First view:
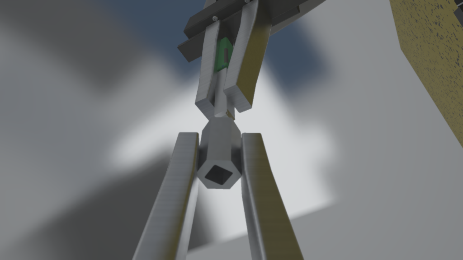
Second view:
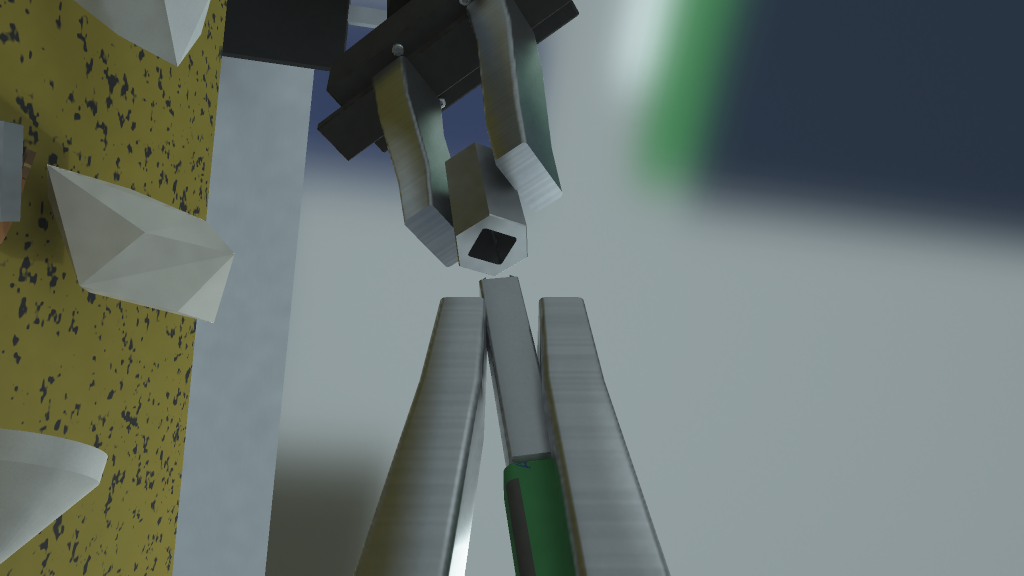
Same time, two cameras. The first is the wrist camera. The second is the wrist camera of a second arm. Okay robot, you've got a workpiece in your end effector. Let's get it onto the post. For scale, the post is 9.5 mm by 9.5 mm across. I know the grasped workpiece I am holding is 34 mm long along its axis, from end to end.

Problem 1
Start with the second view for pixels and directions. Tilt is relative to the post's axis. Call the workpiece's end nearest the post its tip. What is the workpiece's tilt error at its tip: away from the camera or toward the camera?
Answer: The tip is off by 4° away from the camera.
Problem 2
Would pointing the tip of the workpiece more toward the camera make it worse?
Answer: No
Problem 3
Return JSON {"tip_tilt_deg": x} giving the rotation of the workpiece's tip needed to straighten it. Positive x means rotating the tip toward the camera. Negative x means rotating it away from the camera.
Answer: {"tip_tilt_deg": 4}
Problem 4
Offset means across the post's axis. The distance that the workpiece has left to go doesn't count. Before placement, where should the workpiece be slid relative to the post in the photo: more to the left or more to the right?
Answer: It should be slid more to the left.
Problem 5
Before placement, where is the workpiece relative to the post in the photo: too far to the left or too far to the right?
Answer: It's too far to the right.
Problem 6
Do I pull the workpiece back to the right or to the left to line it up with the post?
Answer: left
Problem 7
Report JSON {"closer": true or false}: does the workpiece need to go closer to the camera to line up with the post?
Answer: {"closer": false}
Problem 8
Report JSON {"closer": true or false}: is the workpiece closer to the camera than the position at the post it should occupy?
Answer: {"closer": true}
